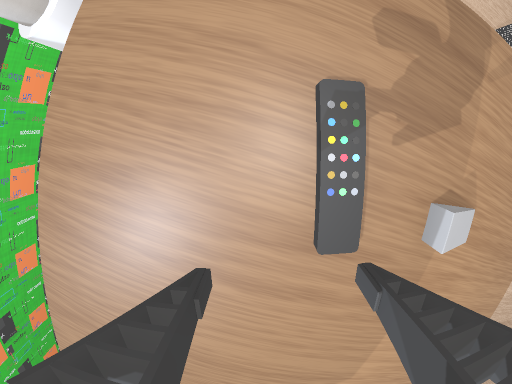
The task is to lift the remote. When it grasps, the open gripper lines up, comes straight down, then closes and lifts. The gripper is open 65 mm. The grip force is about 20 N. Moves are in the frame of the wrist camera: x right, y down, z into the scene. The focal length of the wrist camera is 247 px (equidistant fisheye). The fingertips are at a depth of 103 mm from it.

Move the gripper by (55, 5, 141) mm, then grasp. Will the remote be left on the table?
Yes

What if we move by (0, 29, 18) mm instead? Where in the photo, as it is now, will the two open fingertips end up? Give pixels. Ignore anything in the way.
(219, 314) and (338, 310)

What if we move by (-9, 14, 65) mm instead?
(216, 264) and (307, 263)

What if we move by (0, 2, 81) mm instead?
(230, 244) and (315, 242)

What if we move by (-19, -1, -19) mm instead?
(155, 287) and (329, 289)
